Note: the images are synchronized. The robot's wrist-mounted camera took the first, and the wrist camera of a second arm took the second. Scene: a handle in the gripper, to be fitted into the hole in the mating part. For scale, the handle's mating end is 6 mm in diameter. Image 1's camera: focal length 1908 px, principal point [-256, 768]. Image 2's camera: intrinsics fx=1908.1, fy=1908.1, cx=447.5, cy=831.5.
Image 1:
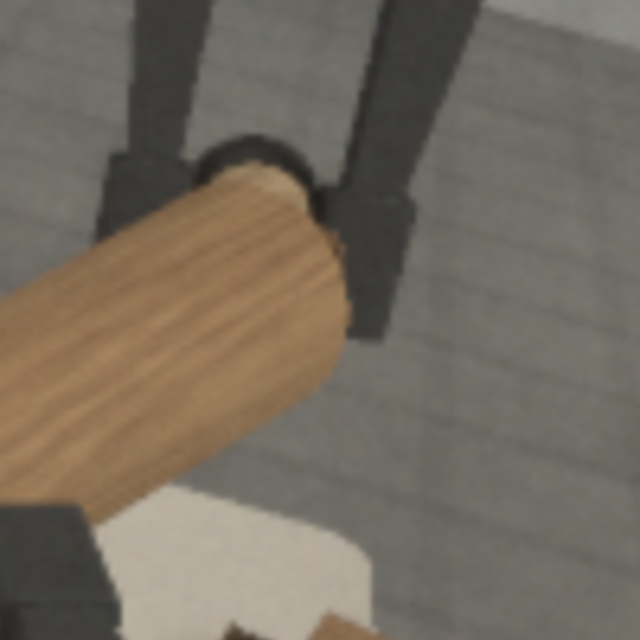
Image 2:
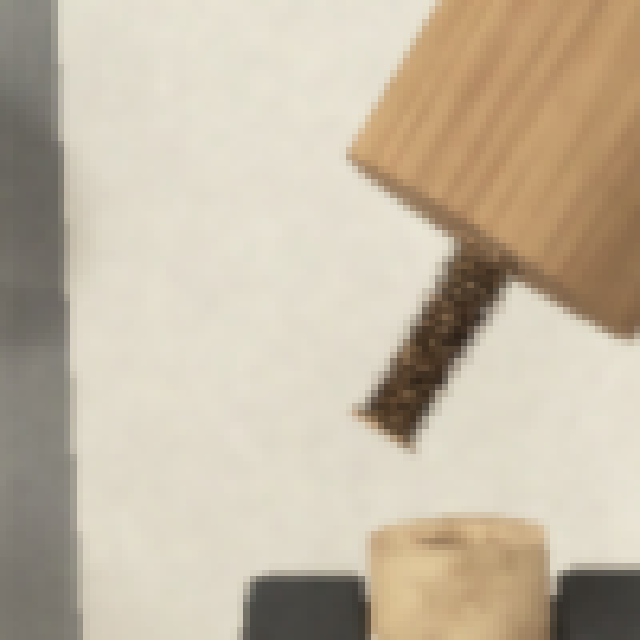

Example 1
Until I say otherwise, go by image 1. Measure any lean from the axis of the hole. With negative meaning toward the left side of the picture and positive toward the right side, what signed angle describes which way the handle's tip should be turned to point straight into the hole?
-34°
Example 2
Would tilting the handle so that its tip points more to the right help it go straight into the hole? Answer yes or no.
no
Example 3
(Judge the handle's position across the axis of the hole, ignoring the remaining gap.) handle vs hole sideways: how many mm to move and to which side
7.3 mm, left
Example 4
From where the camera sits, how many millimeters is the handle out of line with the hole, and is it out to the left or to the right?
7.3 mm, to the right
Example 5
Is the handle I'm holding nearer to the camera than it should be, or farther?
It's nearer than it should be.
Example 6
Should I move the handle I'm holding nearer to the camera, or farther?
I should move it farther.
